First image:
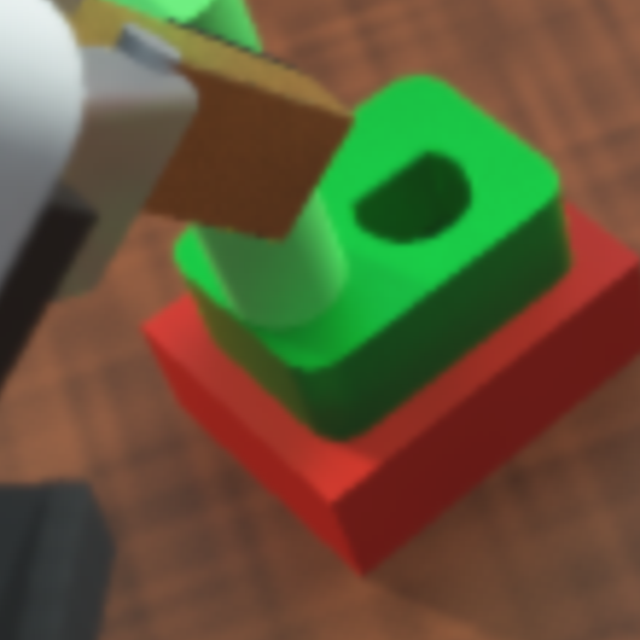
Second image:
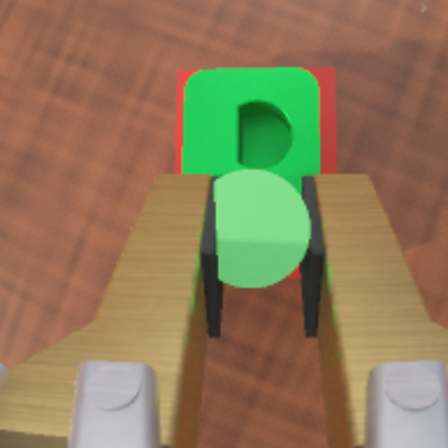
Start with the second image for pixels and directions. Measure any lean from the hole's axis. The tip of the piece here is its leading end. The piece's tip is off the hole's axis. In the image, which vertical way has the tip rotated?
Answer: Up
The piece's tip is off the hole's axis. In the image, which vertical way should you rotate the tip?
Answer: Down
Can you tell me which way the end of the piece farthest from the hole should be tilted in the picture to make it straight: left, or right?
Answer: Left
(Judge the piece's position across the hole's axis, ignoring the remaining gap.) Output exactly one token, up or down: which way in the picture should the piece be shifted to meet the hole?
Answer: up
